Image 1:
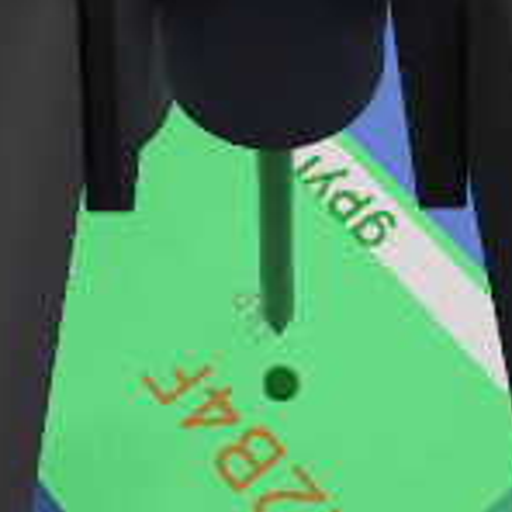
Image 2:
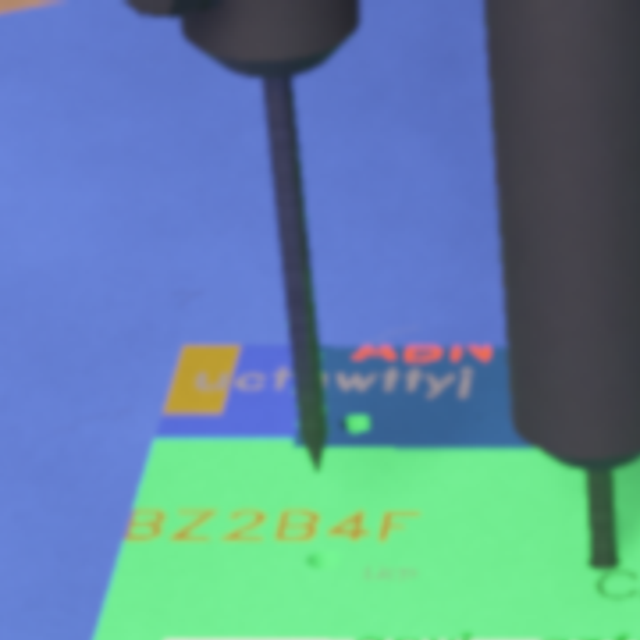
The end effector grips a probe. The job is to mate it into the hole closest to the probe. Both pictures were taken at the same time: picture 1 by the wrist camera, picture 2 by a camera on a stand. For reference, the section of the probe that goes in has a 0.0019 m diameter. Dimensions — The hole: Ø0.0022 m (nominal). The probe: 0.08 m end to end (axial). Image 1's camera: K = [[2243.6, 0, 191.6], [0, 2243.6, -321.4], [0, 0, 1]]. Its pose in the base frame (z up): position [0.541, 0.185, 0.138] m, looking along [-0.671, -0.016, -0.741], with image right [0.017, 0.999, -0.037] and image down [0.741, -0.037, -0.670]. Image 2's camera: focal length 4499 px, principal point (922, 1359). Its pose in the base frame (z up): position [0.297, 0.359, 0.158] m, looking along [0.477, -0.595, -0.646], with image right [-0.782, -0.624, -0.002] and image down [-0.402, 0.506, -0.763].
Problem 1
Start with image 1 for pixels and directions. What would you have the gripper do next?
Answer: It's lined up and straight, so push it straight in.
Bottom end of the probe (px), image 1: (278, 333)
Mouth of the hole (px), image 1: (280, 383)
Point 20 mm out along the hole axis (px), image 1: (278, 215)
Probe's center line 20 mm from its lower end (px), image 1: (274, 154)
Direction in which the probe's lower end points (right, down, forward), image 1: [0.04, 0.67, 0.74]
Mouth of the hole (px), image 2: (324, 560)
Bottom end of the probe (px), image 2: (317, 472)
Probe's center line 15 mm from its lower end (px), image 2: (294, 251)
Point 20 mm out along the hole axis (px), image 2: (295, 270)
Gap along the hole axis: 6 mm
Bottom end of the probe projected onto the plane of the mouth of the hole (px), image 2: (326, 559)
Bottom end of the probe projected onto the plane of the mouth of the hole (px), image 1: (278, 382)
